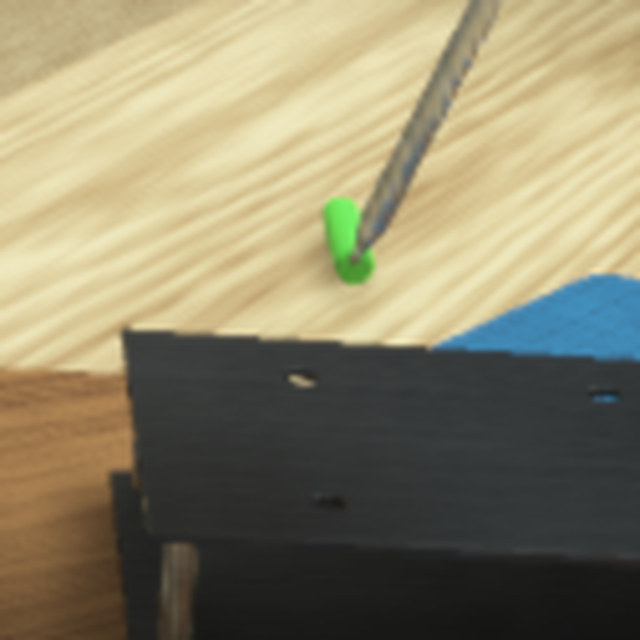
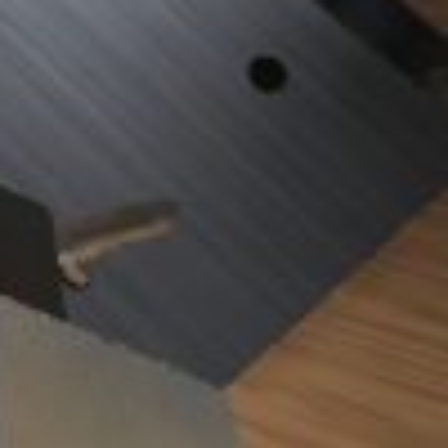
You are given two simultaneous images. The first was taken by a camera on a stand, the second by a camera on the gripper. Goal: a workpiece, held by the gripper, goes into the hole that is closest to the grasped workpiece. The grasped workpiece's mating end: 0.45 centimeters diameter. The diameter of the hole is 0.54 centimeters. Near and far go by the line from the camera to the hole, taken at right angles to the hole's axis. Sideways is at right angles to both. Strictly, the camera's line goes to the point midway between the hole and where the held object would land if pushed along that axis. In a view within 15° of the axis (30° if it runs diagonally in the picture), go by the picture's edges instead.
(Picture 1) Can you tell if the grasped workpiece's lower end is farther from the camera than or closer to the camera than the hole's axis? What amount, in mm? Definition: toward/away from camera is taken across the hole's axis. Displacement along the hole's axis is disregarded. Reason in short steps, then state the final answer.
Picture 1: tip at [352, 264], hole at [331, 502]
Picture 2: tip at [181, 205], hole at [267, 75]
Let g be the gap along the axis, d the offset away from picture 1's camera, and s the offset to the right in picture 1
s ≈ -0.6 mm
In picture 1 it looks 35.0 mm out along the axis: 0.92 g + 0.4 d = 35.0
In picture 2 it looks 20.0 mm out along the axis: 0.41 g + 0.85 d - 0.34 s = 20.0
Solving: g = 35.3 mm, d = 6.2 mm
So: 6.2 mm farther
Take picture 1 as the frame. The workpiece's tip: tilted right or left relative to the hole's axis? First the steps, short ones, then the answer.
Tip at [352, 264]
30 mm back along its center line: [443, 86]
If it were straight, that would be at [372, 67]
The difference has a component of 72.2 px right
At about 6.98 px/mm, that's 72.2 / 6.98 = 10.3 mm
Its rear end leans asin(10.3 / 30) = 20° that way, so its tip points left
So: Left
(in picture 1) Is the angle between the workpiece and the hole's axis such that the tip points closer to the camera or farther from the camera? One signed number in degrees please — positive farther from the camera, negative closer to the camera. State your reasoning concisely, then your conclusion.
If it were straight, the workpiece would be seen about 70° from end-on
It's seen about 73° from end-on
Its rear end leans 73 - 70 = 3° farther from the camera, so its tip points closer to the camera
So: -3
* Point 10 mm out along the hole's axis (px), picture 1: [338, 440]
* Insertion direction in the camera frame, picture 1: [-0.13, 0.89, 0.43]
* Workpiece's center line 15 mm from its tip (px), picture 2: [119, 225]
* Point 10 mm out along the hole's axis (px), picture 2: [253, 100]
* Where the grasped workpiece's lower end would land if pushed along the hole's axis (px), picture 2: [240, 100]
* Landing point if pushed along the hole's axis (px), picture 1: [329, 485]
